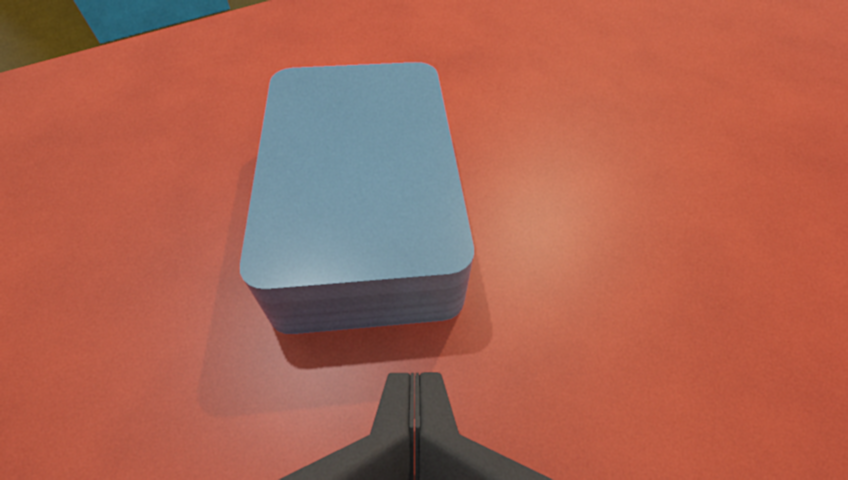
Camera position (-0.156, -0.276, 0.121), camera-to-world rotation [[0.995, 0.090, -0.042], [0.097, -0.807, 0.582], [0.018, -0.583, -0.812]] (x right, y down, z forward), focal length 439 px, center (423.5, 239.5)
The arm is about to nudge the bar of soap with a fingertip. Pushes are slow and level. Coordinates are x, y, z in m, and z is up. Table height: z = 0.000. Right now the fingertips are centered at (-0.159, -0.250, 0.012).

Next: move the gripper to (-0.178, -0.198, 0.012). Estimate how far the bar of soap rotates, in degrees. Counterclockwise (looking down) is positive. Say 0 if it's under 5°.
0
